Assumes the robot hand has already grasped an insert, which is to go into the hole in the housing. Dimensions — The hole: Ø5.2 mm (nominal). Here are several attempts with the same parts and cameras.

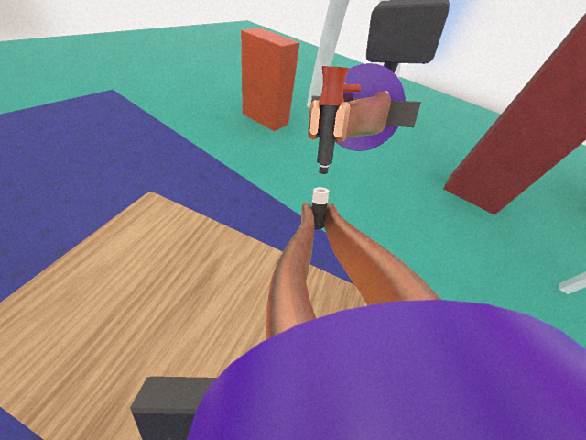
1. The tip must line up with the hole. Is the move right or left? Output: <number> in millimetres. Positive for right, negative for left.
0.0
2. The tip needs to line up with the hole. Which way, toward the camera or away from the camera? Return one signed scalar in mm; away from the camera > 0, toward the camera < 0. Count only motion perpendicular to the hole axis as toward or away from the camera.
0.0
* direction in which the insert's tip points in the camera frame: [-0.04, 0.88, 0.48]
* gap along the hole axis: 10.2 mm

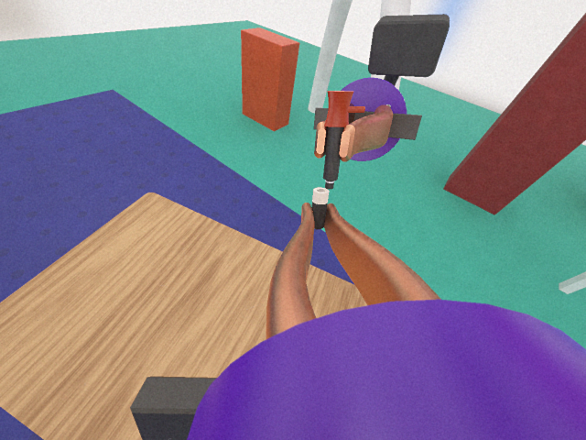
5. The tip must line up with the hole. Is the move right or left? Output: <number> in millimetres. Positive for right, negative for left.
-4.3
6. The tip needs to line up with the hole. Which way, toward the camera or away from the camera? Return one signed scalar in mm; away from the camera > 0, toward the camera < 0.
-2.8
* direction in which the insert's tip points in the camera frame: [-0.02, 0.85, 0.53]
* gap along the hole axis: 1.0 mm

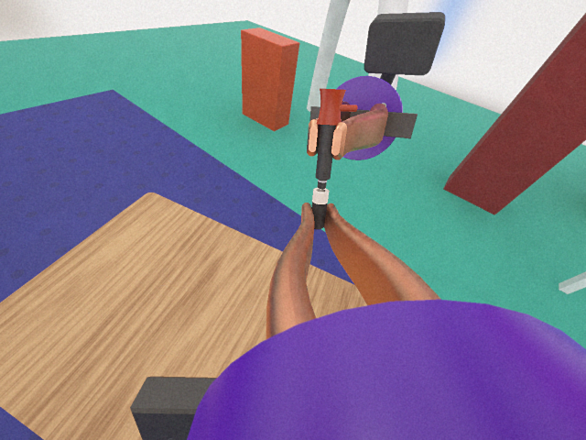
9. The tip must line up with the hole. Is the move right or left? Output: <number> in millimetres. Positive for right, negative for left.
0.0
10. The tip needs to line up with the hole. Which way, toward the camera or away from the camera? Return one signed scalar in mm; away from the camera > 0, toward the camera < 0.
0.0
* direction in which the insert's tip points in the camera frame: [-0.04, 0.88, 0.48]
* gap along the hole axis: 1.7 mm

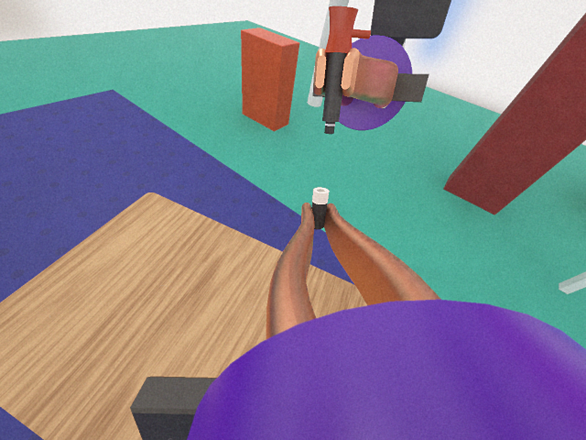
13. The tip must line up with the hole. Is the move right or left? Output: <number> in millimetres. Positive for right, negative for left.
-0.6
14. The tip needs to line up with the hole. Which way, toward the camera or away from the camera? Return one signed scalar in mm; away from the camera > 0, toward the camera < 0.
-1.3
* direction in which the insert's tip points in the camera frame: [-0.04, 0.88, 0.48]
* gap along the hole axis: 30.5 mm

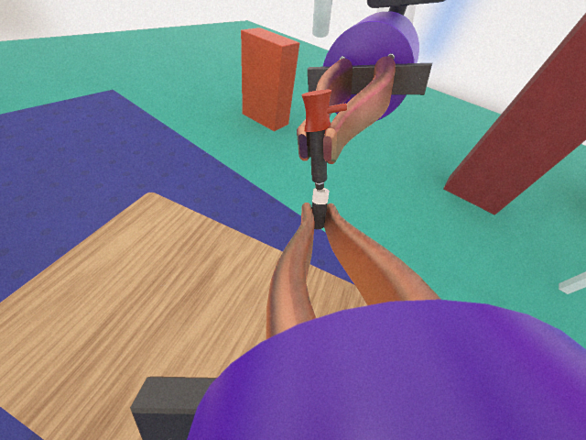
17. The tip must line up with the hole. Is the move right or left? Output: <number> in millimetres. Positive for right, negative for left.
1.0
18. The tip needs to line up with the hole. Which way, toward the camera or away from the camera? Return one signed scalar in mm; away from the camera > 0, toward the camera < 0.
1.5
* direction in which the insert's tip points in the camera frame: [0.12, 0.72, 0.69]
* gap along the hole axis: 2.2 mm

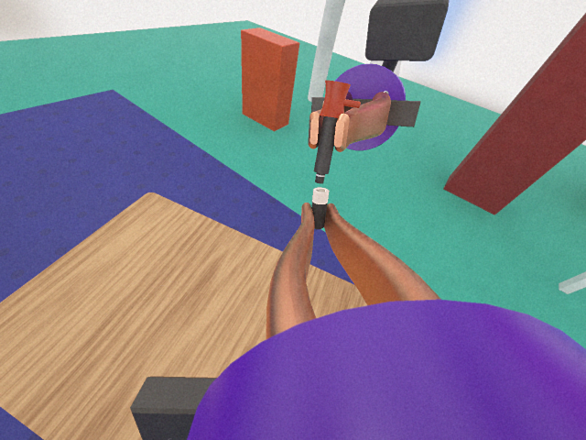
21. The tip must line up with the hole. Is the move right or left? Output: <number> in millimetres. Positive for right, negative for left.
1.6
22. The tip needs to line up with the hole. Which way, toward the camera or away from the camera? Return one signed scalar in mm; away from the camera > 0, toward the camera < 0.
1.3
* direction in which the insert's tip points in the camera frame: [-0.13, 0.91, 0.39]
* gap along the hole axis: 4.9 mm
